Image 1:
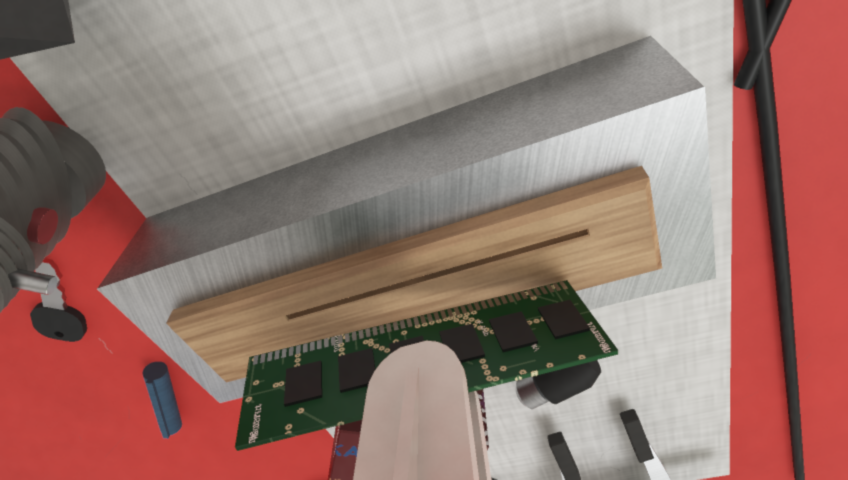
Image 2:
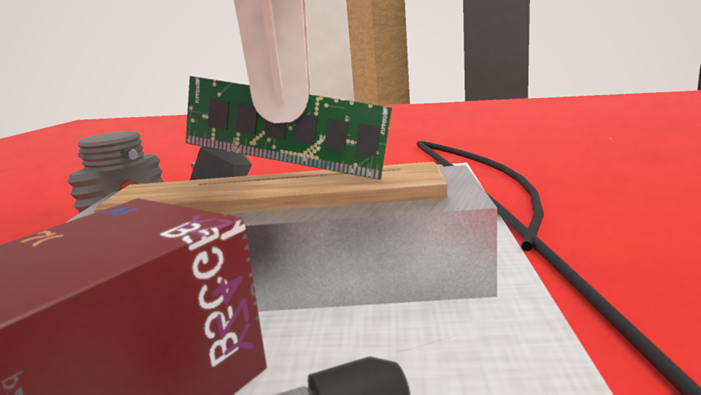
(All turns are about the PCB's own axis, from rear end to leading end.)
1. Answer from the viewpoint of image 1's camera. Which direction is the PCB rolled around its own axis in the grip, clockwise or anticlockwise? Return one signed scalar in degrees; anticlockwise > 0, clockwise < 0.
-13
